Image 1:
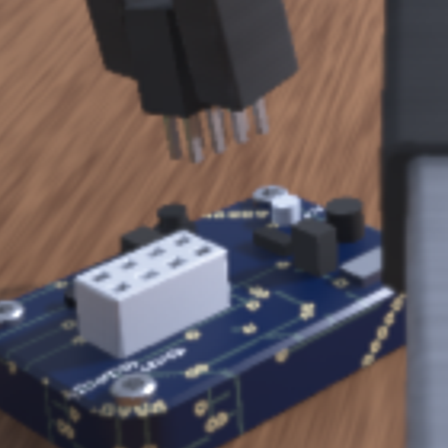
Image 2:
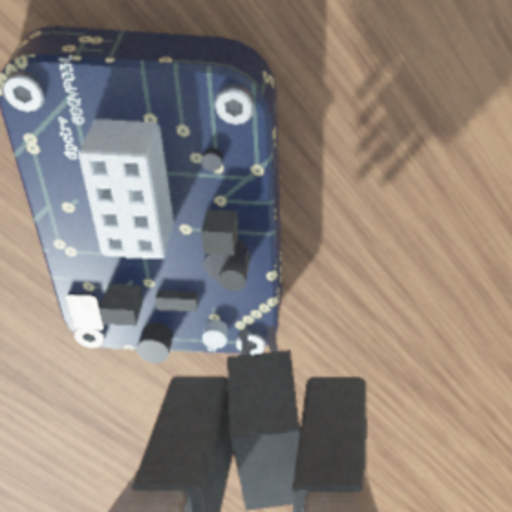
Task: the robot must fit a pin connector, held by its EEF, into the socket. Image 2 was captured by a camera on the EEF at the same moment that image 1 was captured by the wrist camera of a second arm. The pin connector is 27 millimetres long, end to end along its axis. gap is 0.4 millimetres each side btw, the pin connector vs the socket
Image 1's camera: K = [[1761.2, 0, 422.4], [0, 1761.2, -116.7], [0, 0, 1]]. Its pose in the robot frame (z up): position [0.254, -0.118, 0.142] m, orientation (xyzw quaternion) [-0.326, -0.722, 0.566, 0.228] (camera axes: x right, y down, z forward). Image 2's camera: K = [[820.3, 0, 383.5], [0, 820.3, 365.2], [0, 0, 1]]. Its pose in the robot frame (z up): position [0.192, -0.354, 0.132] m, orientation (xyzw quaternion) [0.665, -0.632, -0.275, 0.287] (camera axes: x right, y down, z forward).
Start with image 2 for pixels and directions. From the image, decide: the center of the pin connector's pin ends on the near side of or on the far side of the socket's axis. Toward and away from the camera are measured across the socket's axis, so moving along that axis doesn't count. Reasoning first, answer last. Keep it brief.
Image 2: tip at [261, 358], socket at [123, 208]
Image 1: tip at [220, 145], socket at [150, 263]
Let g be the gap along the axis, d the offset away from image 2's camera, and s the offset to the right in image 2
s ≈ 29.0 mm
In image 2 it looks 16.9 mm out along the axis: 0.64 g + 0.76 d - 0.12 s = 16.9
In image 1 it looks 13.4 mm across the axis (right is positive): 0.94 d - 0.34 s = 13.4
Solving: g = 2.5 mm, d = 24.7 mm
Answer: far side
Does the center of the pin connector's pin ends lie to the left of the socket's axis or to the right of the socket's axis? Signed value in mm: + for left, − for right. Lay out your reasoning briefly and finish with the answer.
Tip at [261, 358], socket at [123, 208]
Gap along the axis ≈ 2.6 mm
Pushed straight in, it lands at [263, 348]
Its miss has a component of 167.2 px right
Scale that way ≈ 5.76 px/mm
Offset = 167.2 / 5.76 = 29.0 mm
Answer: -29.0
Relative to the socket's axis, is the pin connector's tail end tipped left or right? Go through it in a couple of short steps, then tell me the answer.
Tip at [261, 358]
20 mm back along its center line: [268, 440]
If it were straight, that would be at [250, 441]
The difference has a component of 17.8 px right
At about 5.74 px/mm, that's 17.8 / 5.74 = 3.1 mm
Its tail end leans asin(3.1 / 20) = 9° that way, so its tip points left
Answer: right
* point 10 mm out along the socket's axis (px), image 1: [145, 201]
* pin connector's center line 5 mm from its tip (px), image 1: [215, 117]
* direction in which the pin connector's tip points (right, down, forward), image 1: [0.16, 0.98, 0.14]
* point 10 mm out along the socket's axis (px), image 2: [109, 247]
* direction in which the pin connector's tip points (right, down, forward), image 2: [-0.16, -0.73, 0.67]
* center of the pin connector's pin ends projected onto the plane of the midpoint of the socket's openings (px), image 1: [221, 159]
